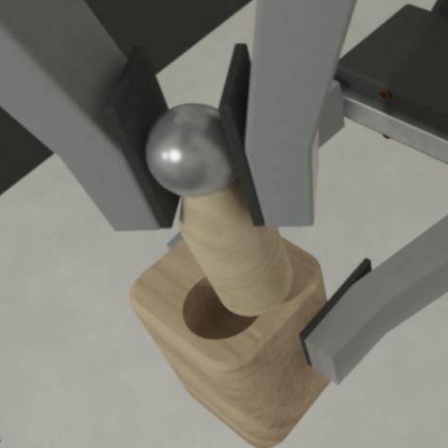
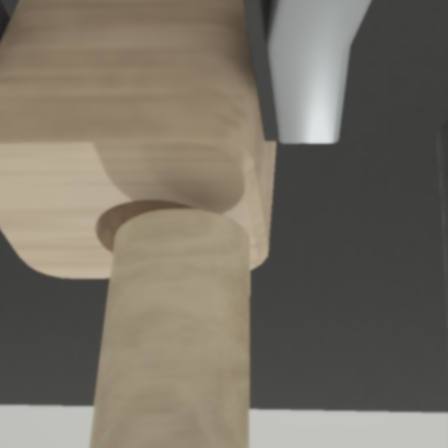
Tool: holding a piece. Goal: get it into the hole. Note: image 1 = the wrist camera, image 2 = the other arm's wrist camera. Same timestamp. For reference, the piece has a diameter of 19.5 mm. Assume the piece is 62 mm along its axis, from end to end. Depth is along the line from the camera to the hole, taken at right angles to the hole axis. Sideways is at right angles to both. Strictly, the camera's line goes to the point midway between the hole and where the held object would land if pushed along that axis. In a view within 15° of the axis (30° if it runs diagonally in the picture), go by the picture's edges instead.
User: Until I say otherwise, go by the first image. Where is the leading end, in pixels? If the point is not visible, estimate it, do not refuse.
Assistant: (255, 281)

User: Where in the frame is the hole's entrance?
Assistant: (223, 302)

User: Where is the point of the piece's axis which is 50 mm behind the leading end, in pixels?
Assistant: (201, 162)

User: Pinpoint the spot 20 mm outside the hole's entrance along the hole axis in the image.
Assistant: (204, 258)

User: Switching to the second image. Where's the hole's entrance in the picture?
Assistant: (162, 237)

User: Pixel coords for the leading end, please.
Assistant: (183, 238)

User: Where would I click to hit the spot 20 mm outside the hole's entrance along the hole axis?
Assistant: (140, 358)

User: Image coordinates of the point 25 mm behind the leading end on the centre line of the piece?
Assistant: (172, 417)

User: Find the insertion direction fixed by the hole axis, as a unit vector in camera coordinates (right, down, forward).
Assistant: [0.00, -0.75, 0.67]

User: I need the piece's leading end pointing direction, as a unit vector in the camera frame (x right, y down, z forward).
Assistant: [-0.07, -0.80, 0.59]

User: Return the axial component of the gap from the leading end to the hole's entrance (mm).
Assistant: 5 mm

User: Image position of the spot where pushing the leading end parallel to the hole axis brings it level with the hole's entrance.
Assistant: (188, 209)

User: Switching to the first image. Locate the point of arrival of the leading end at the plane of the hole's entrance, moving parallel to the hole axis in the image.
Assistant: (259, 292)

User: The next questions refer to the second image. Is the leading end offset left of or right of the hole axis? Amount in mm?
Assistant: Right, 3 mm

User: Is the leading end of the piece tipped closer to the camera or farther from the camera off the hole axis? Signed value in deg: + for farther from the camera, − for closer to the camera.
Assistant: -4

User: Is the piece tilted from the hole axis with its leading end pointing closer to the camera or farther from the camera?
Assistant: Closer

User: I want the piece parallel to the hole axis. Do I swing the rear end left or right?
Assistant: Left

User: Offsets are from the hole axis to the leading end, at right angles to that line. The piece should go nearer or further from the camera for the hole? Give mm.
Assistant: Further, 9 mm.

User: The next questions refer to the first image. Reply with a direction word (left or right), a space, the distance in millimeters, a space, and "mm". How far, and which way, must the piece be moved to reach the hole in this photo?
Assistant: left 9 mm

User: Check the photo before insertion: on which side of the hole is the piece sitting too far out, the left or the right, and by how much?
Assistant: The right, 9 mm
